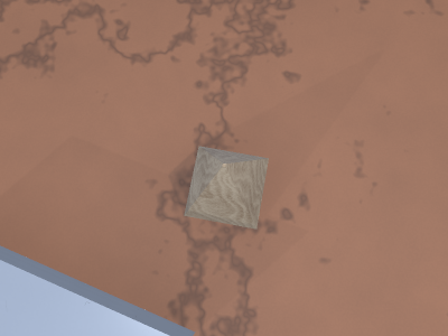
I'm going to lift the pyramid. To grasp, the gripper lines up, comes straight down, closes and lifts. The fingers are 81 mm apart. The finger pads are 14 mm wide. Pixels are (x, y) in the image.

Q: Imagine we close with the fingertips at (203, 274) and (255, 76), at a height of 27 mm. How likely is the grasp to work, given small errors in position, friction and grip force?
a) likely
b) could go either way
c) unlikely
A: a
